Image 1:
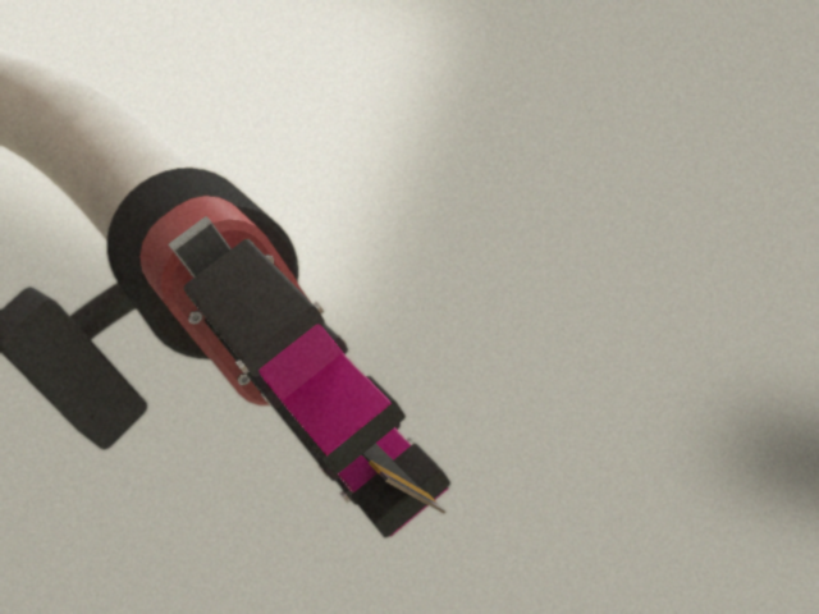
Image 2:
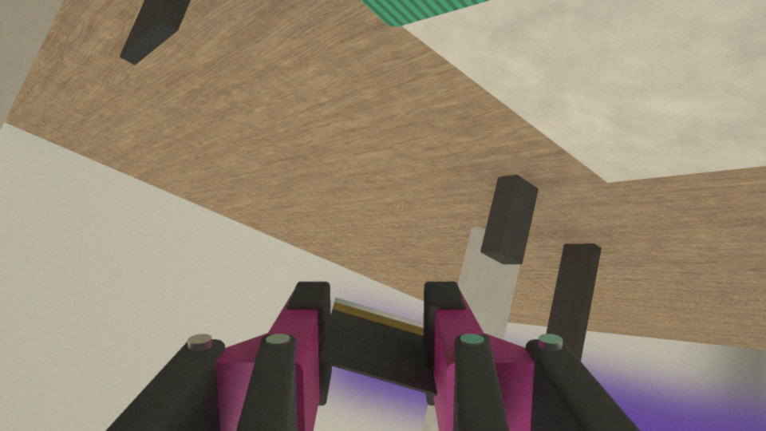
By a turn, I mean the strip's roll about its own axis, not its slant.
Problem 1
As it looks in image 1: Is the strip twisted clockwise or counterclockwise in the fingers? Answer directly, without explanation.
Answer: counterclockwise
